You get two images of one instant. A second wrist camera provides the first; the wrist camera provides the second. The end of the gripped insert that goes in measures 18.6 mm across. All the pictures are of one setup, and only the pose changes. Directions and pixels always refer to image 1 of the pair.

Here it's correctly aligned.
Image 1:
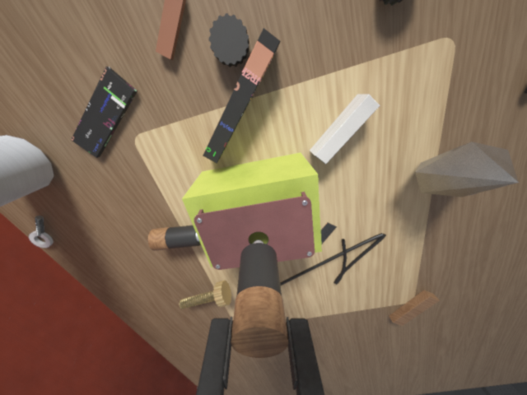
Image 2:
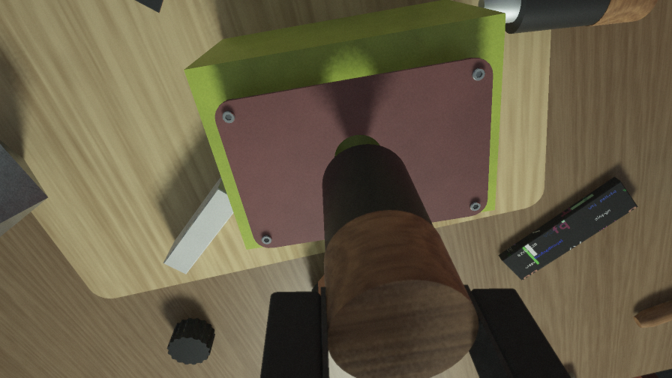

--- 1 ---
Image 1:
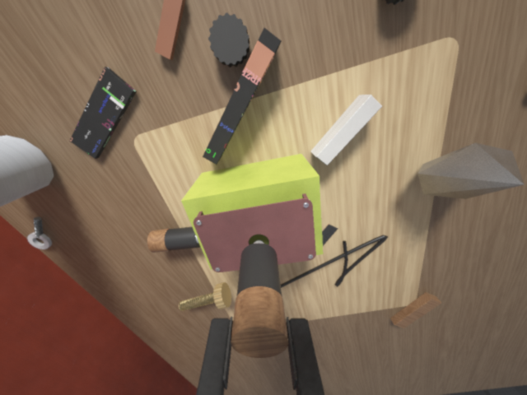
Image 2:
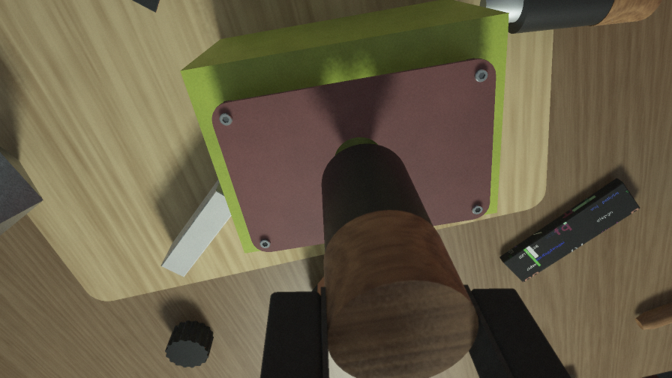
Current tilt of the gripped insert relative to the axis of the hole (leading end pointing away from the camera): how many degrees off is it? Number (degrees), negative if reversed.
0
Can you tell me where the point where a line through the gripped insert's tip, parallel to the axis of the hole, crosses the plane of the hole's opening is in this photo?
(258, 242)

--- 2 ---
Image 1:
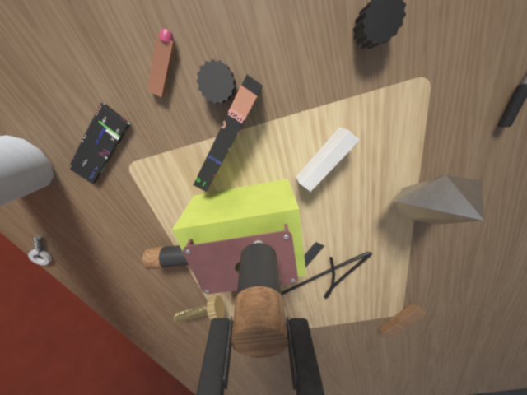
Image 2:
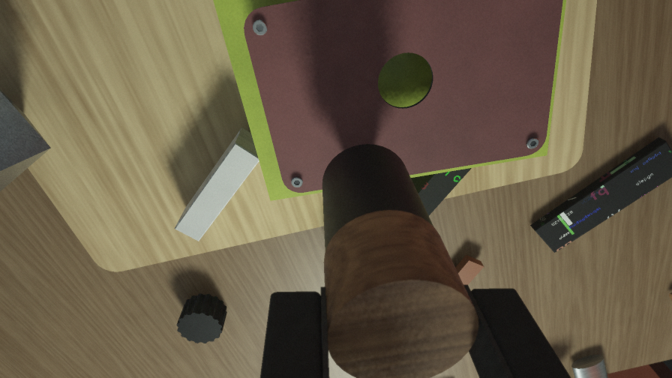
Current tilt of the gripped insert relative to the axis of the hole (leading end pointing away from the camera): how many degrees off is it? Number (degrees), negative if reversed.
0
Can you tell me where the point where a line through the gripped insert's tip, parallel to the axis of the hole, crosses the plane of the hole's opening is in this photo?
(258, 243)

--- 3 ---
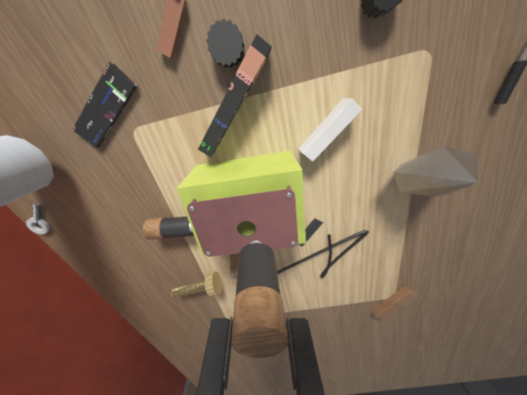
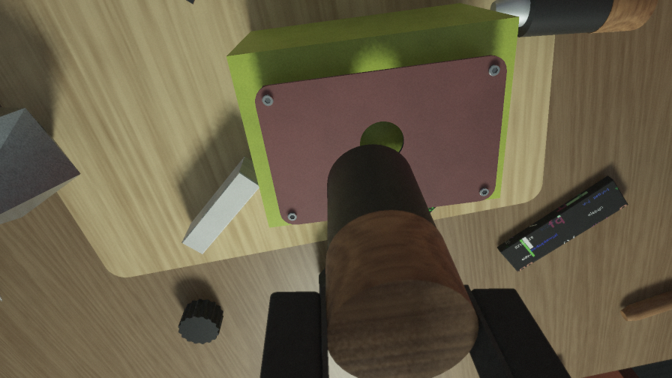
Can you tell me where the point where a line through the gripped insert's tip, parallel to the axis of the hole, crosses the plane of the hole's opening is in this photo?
(256, 229)
